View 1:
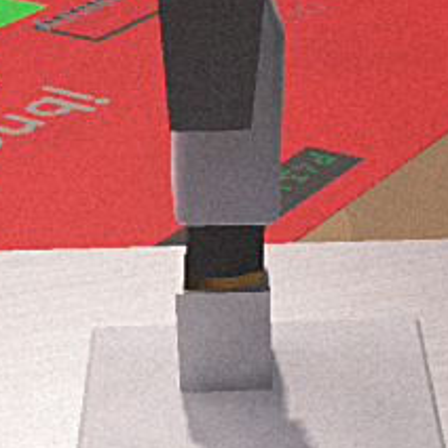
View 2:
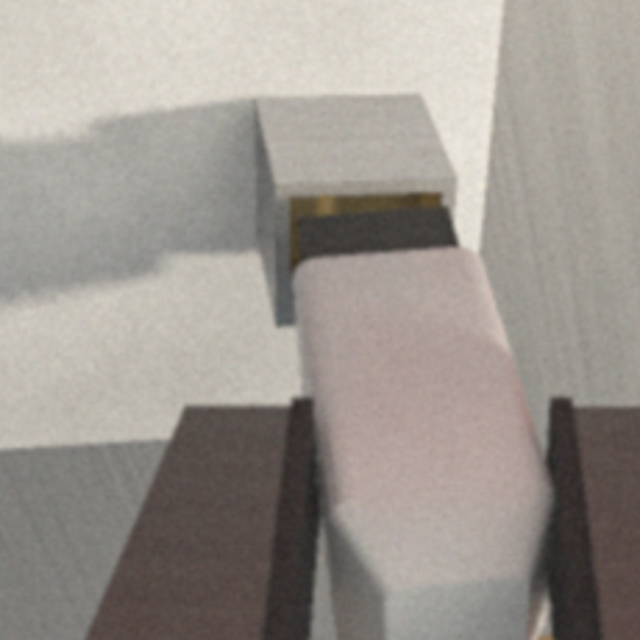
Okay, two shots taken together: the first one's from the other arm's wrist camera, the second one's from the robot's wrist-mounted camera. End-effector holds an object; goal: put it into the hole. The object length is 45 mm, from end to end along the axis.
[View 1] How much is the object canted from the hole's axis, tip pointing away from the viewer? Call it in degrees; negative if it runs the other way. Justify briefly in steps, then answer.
If it were straight, the object would be seen about 64° from end-on
It's seen about 62° from end-on
Its tail end leans 64 - 62 = 2° toward the viewer, so its tip points away from the viewer
Final answer: 2
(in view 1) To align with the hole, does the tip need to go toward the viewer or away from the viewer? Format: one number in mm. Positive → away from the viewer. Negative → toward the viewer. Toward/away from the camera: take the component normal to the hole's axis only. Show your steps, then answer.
View 1: tip at [223, 257], hole at [222, 269]
View 2: tip at [374, 266], hole at [364, 254]
Let g be the gap along the axis, d the offset away from view 1's camera, and s the offset to the right in view 1
s ≈ 0.3 mm
In view 1 it looks 1.8 mm out along the axis: 0.89 g + 0.45 d = 1.8
In view 2 it looks 0.5 mm across the axis (right is positive): 0.96 d - 0.28 s = 0.5
Solving: g = 1.7 mm, d = 0.6 mm
Final answer: -0.6
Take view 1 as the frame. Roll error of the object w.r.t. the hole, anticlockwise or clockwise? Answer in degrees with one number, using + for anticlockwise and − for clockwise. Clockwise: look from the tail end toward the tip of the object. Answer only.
4
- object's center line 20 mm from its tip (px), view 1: [225, 141]
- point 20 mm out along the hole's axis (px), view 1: [217, 151]
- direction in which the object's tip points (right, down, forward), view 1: [-0.05, 0.84, 0.54]
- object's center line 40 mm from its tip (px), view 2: [444, 577]
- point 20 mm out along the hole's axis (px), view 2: [403, 379]
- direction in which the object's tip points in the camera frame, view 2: [-0.15, -0.68, 0.72]
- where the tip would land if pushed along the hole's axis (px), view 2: [371, 257]
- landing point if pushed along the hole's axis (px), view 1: [224, 267]
